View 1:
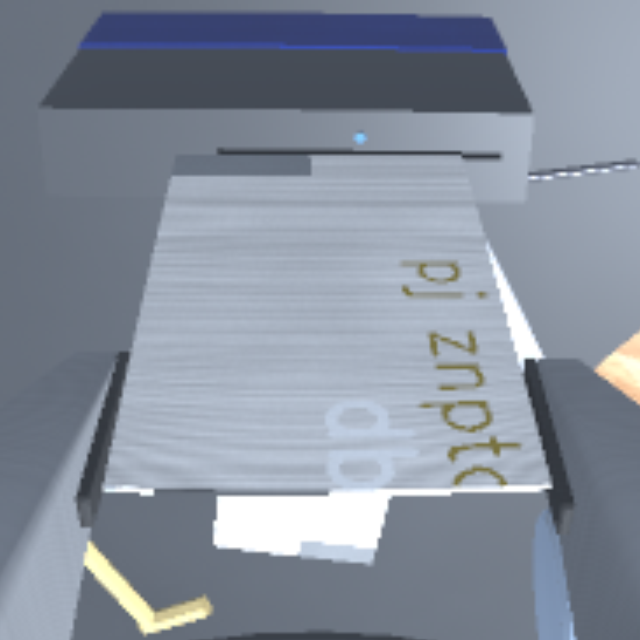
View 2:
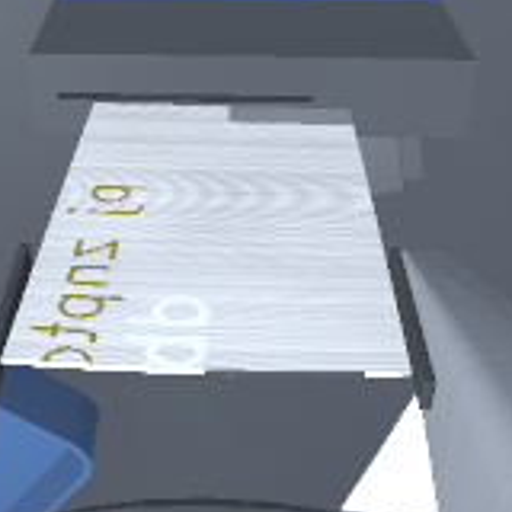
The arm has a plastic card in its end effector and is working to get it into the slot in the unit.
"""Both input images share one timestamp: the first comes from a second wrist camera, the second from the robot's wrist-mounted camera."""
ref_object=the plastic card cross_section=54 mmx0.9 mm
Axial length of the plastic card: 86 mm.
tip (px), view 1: x=319, y=156
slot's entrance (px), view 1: x=360, y=154
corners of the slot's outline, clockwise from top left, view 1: x=221, y=148, x=498, y=152, x=497, y=160, x=221, y=156
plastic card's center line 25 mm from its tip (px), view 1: x=320, y=225
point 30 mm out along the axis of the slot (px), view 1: x=363, y=229
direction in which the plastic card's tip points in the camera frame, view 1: [-0.02, -0.49, 0.87]
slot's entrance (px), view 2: x=184, y=97
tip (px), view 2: x=221, y=107
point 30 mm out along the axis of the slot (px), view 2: x=179, y=169
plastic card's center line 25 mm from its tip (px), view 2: x=218, y=161
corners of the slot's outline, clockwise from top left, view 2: x=60, y=92, x=309, y=96, x=309, y=103, x=61, y=99
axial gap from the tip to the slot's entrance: 3 mm
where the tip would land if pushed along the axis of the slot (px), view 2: x=221, y=101
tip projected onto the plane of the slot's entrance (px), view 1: x=319, y=150
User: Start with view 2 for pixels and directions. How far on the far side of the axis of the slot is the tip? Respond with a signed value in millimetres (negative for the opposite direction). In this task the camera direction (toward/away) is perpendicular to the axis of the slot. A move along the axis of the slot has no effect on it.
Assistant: 1
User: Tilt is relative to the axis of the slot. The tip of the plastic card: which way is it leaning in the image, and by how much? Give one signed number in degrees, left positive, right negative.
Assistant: -2°
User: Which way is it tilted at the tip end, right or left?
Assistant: right
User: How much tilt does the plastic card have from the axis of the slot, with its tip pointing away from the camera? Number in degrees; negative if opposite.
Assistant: 3
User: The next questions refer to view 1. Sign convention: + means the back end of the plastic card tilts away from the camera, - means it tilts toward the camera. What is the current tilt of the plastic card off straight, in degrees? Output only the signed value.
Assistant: +3
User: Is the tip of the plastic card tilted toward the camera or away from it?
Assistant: toward
